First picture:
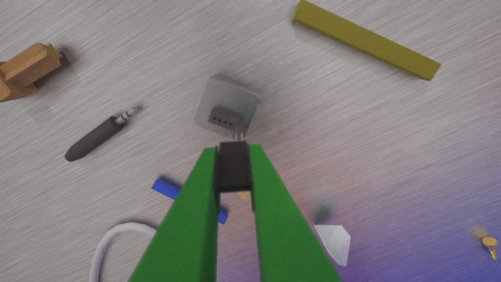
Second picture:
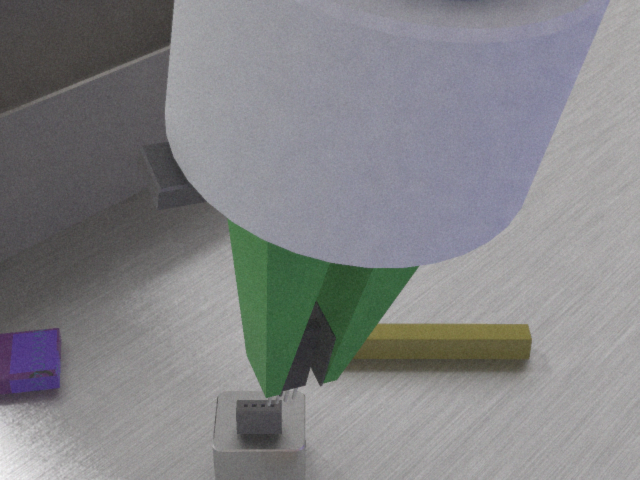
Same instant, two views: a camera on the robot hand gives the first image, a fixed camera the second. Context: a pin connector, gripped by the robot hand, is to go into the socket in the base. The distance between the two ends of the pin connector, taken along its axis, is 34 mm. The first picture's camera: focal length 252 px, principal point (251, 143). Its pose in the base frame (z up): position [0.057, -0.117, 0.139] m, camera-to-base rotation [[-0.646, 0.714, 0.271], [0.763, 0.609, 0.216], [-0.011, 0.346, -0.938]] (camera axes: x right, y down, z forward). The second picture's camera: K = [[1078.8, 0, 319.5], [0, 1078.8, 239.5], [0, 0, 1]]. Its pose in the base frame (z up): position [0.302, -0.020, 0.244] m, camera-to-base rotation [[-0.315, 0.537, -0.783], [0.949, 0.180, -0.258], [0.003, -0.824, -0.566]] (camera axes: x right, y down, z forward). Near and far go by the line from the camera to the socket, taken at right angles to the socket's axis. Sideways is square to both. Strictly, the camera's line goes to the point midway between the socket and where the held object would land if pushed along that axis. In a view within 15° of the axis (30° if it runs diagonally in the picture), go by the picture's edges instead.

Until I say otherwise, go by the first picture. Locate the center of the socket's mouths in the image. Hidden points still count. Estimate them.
(222, 121)

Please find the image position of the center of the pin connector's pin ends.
(233, 134)

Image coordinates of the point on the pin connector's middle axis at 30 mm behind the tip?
(233, 180)

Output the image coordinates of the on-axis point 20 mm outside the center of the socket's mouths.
(216, 135)

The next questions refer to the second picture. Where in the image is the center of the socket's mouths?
(258, 405)

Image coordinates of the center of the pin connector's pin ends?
(280, 401)

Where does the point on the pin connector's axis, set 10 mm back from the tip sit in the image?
(286, 380)

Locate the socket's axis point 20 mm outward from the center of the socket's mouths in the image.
(256, 352)

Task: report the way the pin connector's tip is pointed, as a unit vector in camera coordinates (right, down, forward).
[-0.17, 0.68, 0.71]

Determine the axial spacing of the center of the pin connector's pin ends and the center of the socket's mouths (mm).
4 mm

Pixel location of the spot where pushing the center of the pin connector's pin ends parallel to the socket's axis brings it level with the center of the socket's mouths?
(281, 411)

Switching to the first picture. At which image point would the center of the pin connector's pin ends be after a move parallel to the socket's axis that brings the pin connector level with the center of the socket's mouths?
(233, 132)

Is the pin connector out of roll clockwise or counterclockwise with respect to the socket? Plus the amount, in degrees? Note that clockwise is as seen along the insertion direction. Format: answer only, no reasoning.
counterclockwise, 24°

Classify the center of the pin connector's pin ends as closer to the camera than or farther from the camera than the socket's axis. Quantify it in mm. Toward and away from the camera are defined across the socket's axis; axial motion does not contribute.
farther, 3 mm

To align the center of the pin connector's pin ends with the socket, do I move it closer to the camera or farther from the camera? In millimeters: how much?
closer, 3 mm

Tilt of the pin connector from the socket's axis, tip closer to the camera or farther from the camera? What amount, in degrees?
closer, 12°

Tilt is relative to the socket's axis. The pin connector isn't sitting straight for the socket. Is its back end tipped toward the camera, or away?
Away

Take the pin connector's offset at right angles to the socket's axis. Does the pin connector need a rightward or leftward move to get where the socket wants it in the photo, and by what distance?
Leftward, 6 mm

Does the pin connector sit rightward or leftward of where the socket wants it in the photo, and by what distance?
Rightward, 6 mm

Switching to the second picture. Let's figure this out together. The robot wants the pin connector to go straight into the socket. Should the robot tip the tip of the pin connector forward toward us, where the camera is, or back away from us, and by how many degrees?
Forward toward us, 12 degrees.
